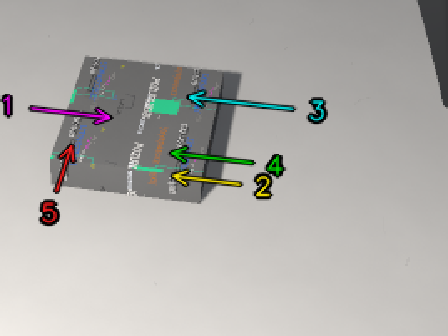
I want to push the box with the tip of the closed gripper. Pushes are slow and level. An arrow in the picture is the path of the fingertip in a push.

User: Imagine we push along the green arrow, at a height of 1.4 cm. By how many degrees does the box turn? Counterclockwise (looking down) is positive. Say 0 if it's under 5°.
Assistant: -16
